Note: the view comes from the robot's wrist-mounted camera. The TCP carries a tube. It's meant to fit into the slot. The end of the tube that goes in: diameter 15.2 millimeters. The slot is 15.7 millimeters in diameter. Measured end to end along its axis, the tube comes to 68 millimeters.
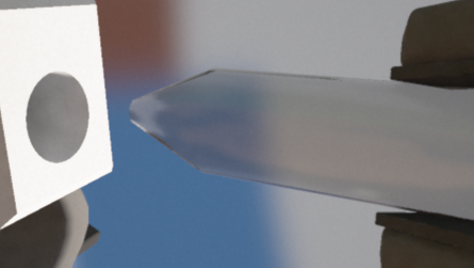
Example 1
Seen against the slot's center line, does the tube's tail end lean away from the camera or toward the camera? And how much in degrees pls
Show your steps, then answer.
If it were straight, the tube would be seen about 56° from end-on
It's seen about 54° from end-on
Its tail end leans 56 - 54 = 2° toward the camera, so its leading end points away from the camera
Answer: 2° toward

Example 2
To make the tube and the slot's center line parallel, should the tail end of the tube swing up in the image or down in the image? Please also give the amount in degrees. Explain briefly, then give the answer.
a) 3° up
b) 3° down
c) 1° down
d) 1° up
Leading end at (136, 110)
30 mm back along its center line: (325, 135)
If it were straight, that would be at (329, 123)
The difference has a component of 12.6 px down in the image
At about 7.75 px/mm, that's 12.6 / 7.75 = 1.6 mm
Its tail end leans asin(1.6 / 30) = 3° that way, so its leading end points up in the image
Answer: a

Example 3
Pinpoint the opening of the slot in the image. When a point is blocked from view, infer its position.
(60, 117)

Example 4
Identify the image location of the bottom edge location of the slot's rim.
(57, 163)

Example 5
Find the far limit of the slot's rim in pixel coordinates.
(89, 119)

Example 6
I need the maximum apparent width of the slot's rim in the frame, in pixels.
92

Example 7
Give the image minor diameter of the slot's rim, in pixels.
63

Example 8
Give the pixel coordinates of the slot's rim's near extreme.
(25, 115)

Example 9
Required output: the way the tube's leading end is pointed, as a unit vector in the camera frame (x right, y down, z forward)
[-0.87, -0.14, 0.47]

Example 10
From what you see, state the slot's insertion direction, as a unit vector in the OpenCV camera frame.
[-0.89, -0.09, 0.44]

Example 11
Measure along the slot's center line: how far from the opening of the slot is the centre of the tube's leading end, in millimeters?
15.7 mm

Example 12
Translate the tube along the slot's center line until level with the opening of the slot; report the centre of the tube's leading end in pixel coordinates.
(58, 106)

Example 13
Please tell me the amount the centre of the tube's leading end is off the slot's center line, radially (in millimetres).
2.0
